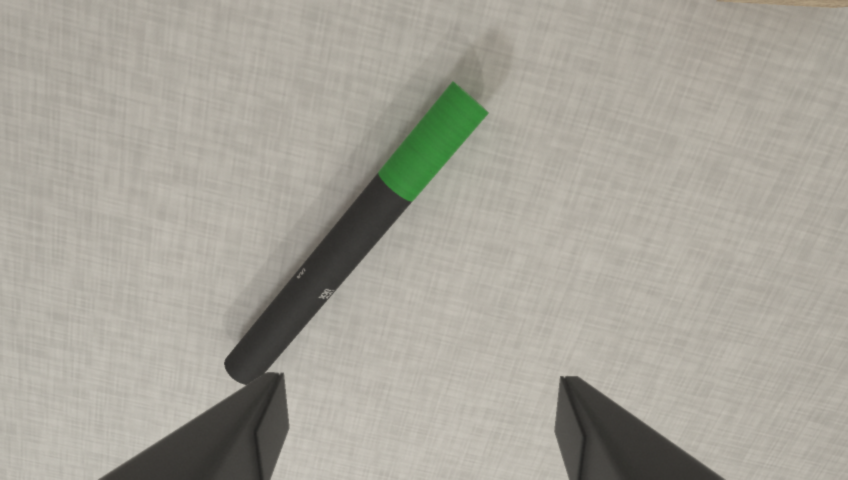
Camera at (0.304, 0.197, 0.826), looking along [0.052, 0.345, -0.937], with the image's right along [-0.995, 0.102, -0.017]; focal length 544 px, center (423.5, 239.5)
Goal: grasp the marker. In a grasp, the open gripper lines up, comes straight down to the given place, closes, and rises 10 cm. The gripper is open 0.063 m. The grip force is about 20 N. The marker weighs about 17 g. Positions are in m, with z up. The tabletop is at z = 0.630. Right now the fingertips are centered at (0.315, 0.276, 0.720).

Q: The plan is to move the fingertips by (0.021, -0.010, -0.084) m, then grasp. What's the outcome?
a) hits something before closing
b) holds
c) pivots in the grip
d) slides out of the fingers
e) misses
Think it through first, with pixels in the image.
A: Open fingertips: (283, 242) and (451, 243)
Their height above the table: 0.006 m
Way in: clear.
The fingers overlap it by 0.010 m from their tips.
Width at the pads: 0.029 m
Once gripped, the pads press on it head-on.
Weight: about 17 g
Center of mass: (346, 245), 0.001 m horizontally from the middle of where it's gripped
The pads can hold that.
Answer: b

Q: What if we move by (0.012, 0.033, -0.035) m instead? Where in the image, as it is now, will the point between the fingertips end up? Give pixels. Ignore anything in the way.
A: (396, 423)

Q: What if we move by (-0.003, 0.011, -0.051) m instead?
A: (437, 332)

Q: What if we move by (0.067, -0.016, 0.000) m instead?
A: (121, 365)
